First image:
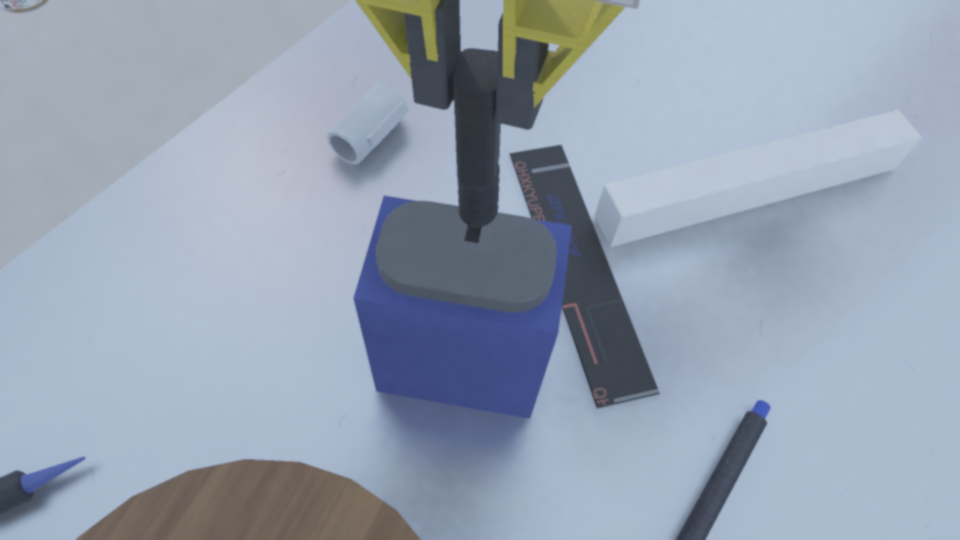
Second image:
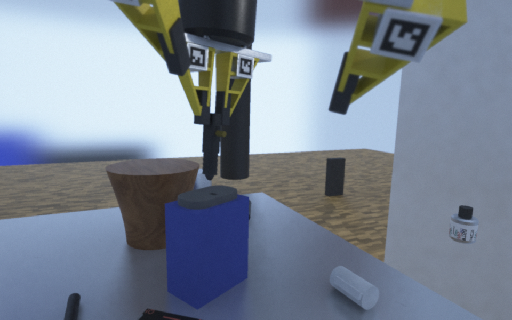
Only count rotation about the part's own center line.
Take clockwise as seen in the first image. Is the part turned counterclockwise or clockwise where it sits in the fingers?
Counterclockwise
